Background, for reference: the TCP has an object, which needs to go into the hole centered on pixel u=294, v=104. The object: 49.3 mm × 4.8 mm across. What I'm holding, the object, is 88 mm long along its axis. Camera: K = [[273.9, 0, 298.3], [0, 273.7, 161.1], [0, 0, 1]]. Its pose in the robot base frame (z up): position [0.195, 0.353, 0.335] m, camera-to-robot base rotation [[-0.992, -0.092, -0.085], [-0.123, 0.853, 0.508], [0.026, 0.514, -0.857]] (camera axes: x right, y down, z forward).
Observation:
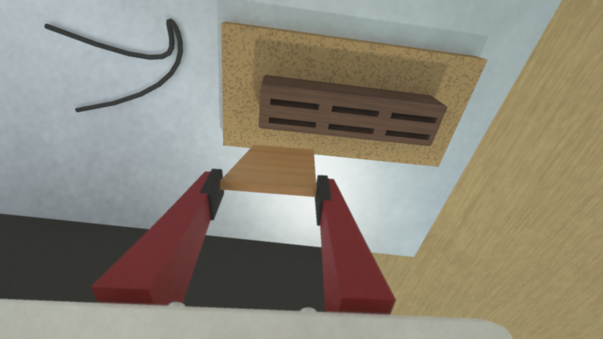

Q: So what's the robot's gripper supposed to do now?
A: Tilt the object's rear end 4° to the right and 15° away from the viewer, pivoting on its tip. Turn it 3° clockwise, as seen from its rear end. Shift the object 10.2 mm to the right and 11.2 mm toward the viewer. Then push it straight in.

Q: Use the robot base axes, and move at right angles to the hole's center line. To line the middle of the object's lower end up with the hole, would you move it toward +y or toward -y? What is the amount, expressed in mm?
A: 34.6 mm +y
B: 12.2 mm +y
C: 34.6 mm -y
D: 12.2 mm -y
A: D

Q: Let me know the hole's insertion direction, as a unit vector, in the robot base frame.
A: [0.00, 0.00, -1.00]

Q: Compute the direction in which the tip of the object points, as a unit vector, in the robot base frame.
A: [-0.09, 0.26, -0.96]

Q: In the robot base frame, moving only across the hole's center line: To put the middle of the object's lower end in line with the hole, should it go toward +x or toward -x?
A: -x
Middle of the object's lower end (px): x=283, y=149
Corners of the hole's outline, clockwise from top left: x=270, y=98, x=319, y=104, x=318, y=110, x=270, y=104
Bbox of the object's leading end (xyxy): [253, 144, 313, 155]
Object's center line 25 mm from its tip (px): x=280, y=157
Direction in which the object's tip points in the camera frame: [0.04, -0.27, 0.96]

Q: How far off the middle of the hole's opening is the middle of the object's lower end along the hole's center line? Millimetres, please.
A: Can't tell exactly from this far: probably 64 to 95 mm. A closer look would settle it.
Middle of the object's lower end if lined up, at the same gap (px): x=296, y=137
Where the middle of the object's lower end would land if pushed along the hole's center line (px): x=285, y=114
